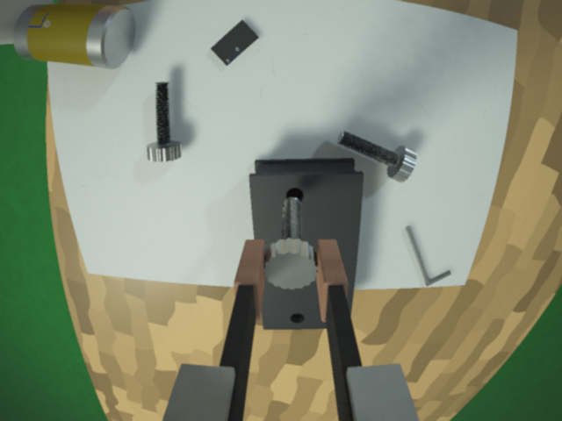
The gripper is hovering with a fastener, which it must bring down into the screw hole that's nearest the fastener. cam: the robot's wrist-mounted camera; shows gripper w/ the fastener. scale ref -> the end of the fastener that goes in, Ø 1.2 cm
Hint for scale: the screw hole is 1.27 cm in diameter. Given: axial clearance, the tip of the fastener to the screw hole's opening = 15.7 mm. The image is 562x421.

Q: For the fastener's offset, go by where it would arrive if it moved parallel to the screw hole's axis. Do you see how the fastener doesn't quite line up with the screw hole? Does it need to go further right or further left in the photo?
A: It needs to go further right.

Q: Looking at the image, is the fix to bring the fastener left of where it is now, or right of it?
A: The fix is to bring it right.

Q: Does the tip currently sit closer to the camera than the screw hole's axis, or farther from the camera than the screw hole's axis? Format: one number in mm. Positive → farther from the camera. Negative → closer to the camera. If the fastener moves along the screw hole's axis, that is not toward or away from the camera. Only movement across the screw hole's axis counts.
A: -0.5

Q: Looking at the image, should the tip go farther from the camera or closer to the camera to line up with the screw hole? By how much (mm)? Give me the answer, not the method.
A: Farther, 0.5 mm

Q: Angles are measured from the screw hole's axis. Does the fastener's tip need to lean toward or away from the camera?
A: It needs to lean away from the camera.

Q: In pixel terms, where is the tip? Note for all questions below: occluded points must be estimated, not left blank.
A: (292, 204)

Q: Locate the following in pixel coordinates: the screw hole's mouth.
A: (294, 196)

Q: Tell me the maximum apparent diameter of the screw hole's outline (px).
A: 18 px

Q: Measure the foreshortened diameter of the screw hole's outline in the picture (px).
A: 16 px

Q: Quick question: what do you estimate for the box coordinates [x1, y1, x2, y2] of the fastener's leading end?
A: [283, 197, 300, 211]

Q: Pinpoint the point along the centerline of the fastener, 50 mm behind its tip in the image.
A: (290, 257)

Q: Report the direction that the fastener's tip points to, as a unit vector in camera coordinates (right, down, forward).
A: [0.02, -0.59, 0.81]

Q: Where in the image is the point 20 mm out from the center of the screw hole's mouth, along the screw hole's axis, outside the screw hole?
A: (295, 207)

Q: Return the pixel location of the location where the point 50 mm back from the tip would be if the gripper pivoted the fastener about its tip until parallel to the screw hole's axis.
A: (292, 243)

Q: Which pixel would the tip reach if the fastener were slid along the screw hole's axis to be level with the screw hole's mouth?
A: (292, 195)
